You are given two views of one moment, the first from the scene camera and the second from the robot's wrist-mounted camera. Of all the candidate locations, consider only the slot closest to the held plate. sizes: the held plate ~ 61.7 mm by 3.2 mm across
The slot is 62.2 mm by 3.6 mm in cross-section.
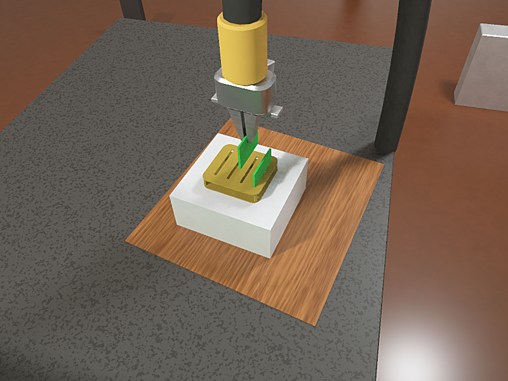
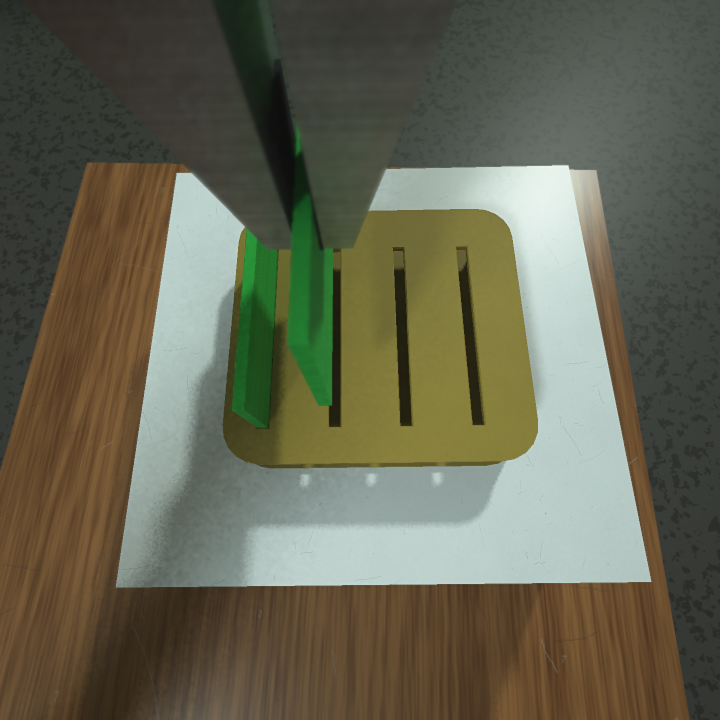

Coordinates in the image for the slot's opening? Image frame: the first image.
[249, 169]

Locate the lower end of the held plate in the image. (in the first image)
[248, 155]

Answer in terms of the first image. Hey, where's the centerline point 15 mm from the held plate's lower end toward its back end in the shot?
[248, 148]

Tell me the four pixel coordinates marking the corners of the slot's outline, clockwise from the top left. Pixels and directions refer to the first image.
[256, 156], [258, 156], [241, 183], [239, 182]

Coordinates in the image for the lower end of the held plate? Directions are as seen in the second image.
[326, 290]

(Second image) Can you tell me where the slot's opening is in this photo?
[334, 331]

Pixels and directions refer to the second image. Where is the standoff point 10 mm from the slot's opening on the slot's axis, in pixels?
[332, 319]

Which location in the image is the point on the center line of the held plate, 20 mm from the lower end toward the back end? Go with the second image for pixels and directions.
[318, 246]

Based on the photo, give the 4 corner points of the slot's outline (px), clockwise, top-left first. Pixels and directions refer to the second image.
[330, 248], [340, 248], [340, 426], [328, 426]

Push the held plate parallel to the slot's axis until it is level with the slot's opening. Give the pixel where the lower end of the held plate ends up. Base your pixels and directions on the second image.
[334, 331]

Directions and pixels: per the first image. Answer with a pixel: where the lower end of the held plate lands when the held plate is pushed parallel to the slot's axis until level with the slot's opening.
[249, 169]

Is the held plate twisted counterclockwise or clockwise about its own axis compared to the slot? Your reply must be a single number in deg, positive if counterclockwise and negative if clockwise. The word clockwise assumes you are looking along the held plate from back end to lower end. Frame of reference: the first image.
0

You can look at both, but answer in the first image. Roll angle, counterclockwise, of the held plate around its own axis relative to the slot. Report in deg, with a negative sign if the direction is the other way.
0

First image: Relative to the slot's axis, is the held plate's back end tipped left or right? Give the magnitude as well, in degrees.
0 degrees

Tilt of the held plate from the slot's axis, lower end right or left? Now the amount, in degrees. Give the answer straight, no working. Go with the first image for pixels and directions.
0 degrees

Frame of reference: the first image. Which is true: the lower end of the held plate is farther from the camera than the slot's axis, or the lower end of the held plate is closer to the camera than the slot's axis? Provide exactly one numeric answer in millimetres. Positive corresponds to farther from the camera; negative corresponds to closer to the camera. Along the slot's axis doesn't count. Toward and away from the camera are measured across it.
0

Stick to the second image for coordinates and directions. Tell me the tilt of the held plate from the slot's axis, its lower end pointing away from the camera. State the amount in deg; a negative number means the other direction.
0
